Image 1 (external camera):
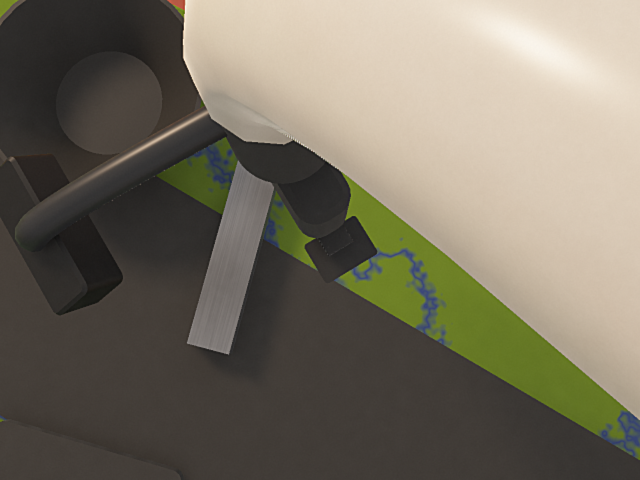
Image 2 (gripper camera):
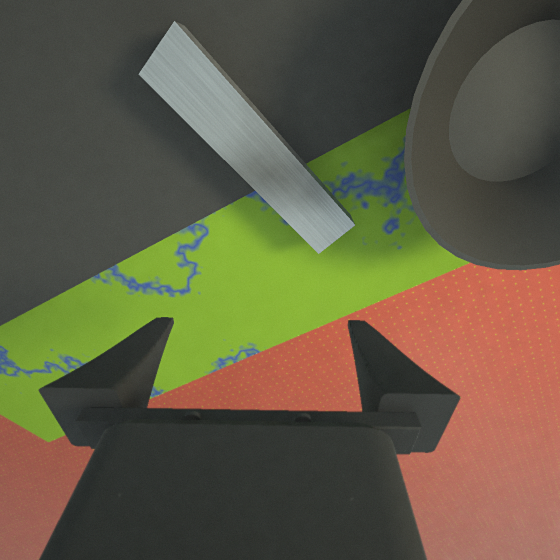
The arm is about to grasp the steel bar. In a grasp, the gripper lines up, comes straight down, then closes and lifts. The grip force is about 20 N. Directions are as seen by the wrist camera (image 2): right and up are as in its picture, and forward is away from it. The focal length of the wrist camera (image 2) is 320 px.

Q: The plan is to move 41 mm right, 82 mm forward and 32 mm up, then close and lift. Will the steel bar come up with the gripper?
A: No
